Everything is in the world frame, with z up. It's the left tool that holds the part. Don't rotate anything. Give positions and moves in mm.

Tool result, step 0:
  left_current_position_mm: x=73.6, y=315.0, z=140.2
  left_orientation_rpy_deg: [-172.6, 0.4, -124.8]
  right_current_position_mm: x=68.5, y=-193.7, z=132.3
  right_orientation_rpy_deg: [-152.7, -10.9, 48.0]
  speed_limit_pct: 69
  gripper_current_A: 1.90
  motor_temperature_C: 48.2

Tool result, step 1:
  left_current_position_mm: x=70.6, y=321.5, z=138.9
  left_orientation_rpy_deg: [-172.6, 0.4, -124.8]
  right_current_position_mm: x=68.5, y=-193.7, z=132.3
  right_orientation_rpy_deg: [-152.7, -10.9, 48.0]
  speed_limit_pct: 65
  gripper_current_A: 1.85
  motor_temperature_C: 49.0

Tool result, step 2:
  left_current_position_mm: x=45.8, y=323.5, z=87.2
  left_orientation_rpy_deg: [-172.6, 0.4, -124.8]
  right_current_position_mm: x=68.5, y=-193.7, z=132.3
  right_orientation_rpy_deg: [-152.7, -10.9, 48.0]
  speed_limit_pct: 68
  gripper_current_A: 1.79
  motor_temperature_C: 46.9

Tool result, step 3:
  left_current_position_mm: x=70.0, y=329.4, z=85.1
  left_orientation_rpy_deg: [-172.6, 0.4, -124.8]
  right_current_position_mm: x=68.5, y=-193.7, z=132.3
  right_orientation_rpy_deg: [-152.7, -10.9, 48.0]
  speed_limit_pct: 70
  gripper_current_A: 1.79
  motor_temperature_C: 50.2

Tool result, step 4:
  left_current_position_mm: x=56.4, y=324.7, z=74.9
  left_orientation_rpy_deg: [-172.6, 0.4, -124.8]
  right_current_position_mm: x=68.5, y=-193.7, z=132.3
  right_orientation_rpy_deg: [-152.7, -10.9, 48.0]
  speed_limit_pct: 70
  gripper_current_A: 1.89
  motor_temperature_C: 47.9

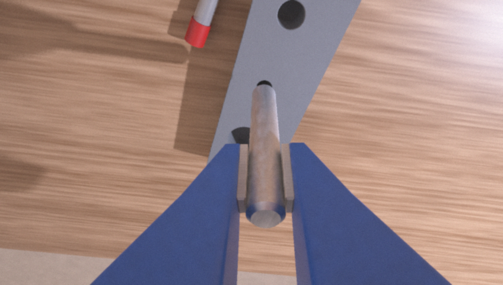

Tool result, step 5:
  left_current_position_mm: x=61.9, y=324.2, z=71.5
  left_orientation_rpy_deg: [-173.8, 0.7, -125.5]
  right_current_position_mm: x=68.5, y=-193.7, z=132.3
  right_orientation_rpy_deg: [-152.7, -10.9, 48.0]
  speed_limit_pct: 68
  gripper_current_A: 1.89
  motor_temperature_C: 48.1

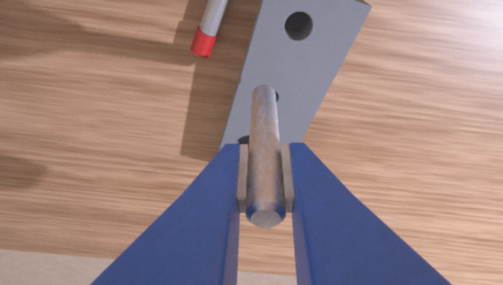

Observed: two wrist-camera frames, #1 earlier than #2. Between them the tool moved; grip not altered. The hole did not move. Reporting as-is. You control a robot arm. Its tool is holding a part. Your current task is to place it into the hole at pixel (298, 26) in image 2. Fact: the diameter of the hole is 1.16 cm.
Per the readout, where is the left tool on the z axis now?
71.5 mm
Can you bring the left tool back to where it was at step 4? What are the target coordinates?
x=56.4, y=324.7, z=74.9
